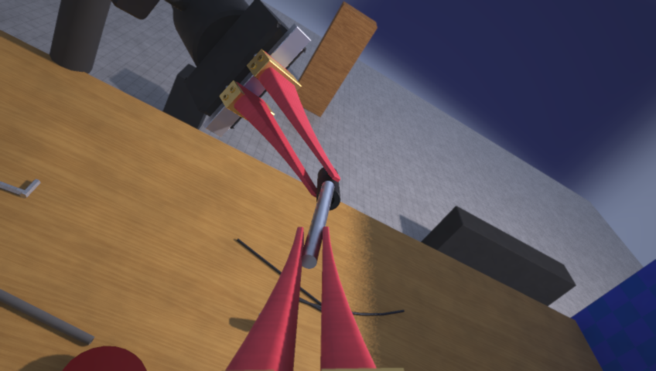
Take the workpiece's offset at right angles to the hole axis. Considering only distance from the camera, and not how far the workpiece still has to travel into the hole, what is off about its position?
It is too close to the camera
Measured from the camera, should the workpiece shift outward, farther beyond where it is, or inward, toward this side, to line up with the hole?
Outward
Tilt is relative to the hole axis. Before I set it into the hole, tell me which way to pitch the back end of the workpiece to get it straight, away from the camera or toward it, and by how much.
Toward the camera by 7°
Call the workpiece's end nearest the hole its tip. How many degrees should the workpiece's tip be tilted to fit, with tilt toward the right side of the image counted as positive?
-7°
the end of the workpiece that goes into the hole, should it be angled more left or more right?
left
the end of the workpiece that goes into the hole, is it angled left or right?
right
